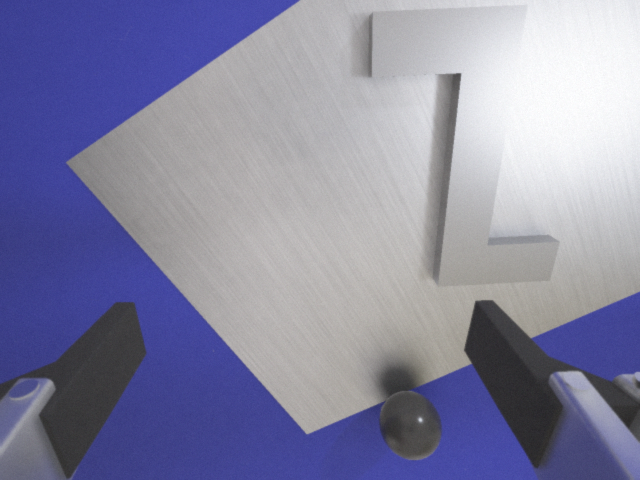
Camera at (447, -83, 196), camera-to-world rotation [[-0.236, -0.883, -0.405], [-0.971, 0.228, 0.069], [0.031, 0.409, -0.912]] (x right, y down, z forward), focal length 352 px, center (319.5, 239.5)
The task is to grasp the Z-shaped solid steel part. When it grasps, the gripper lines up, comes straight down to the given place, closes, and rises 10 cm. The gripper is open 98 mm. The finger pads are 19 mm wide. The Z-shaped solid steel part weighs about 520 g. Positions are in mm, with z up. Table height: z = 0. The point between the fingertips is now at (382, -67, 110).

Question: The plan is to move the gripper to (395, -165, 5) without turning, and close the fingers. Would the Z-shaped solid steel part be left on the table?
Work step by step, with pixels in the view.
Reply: Open fingertips: (388, 144) and (567, 146)
Their height above the table: 5 mm
Way in: clear.
The fingers overlap it by 6 mm from their tips.
Width at the pads: 26 mm
Once gripped, the pads press on it head-on.
Weight: about 520 g
Center of mass: (471, 165), 11 mm horizontally from the middle of where it's gripped
The pads can hold that.
Answer: No

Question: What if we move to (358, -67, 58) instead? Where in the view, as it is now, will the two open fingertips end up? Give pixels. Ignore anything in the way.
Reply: (213, 295) and (425, 294)

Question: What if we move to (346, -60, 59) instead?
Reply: (209, 321) and (415, 319)

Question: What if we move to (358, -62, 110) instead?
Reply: (160, 389) and (460, 385)

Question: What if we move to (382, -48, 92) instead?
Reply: (113, 306) and (396, 304)

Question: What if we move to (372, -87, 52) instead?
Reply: (248, 253) and (461, 253)

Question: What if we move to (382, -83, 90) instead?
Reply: (211, 280) and (490, 279)

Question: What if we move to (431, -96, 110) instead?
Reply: (166, 137) and (578, 142)
